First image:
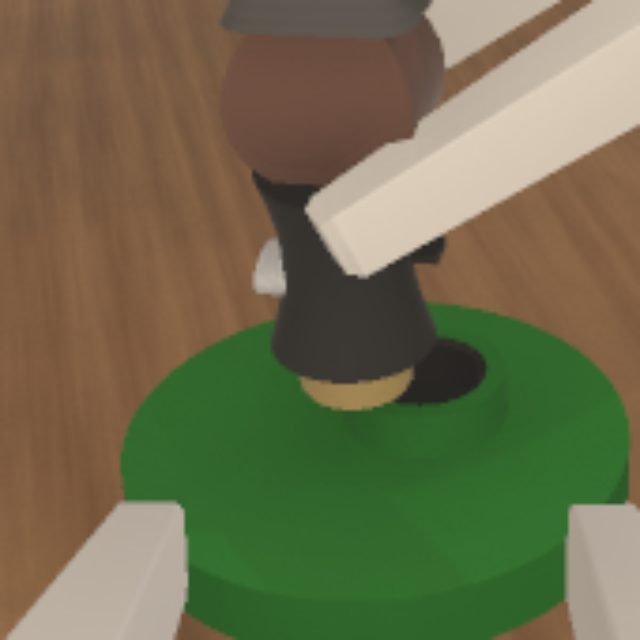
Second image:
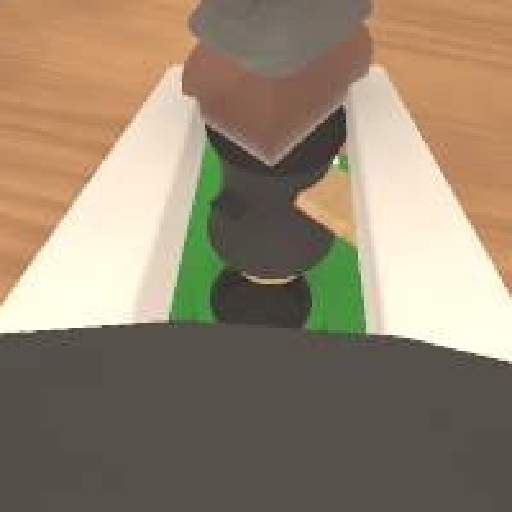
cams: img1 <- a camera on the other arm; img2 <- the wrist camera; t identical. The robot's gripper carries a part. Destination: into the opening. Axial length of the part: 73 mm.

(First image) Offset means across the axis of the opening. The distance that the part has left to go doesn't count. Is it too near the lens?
Yes
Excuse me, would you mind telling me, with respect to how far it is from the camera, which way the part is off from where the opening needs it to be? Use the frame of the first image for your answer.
Too near the camera
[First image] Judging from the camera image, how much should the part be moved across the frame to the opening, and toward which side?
9.3 mm toward the right
